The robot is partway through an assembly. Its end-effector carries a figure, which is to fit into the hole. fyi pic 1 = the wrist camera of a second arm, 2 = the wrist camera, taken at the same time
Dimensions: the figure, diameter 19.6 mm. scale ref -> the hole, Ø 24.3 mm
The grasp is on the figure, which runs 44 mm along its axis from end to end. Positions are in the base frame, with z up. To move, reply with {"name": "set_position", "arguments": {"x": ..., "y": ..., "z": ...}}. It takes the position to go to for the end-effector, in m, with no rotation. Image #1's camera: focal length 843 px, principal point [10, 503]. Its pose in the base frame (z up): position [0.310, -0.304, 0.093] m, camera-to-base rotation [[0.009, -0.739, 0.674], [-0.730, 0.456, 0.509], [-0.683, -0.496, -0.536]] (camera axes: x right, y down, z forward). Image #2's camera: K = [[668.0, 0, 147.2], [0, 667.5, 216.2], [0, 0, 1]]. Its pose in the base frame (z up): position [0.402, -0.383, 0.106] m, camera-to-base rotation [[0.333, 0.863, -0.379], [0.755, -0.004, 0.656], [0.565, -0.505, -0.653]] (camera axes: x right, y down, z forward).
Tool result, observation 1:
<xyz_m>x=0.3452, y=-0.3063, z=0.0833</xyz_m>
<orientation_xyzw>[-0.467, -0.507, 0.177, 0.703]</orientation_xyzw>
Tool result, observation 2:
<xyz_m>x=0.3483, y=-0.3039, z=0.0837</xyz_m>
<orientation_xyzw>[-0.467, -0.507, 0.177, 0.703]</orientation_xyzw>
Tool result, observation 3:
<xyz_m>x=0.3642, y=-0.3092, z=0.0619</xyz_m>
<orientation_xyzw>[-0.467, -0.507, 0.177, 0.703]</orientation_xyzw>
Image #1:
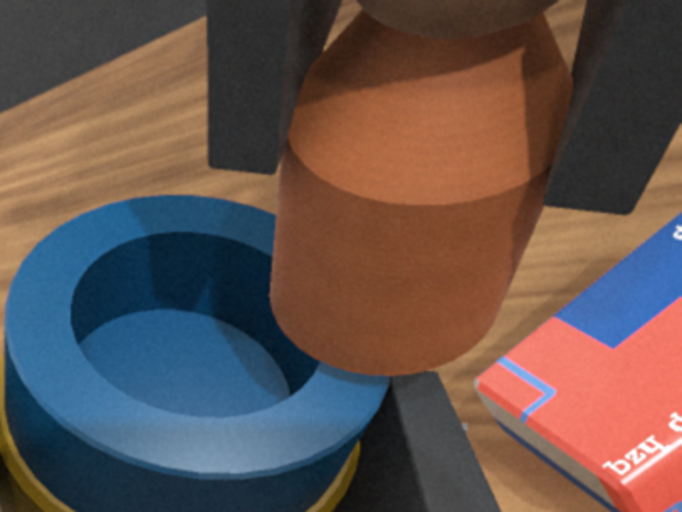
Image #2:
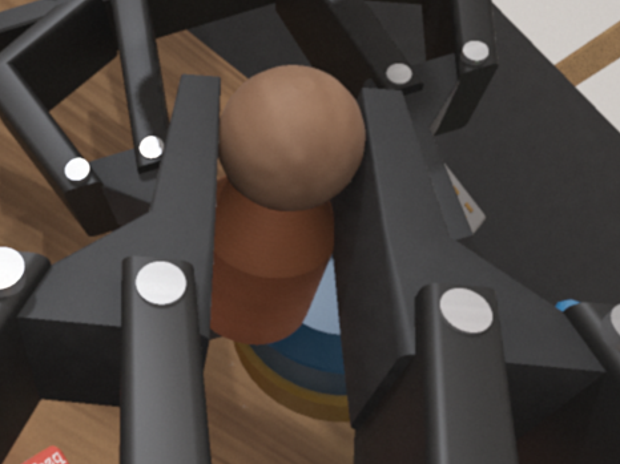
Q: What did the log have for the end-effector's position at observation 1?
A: x=0.3452, y=-0.3063, z=0.0833
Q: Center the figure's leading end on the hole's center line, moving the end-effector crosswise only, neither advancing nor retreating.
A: {"name": "set_position", "arguments": {"x": 0.3643, "y": -0.2975, "z": 0.0731}}
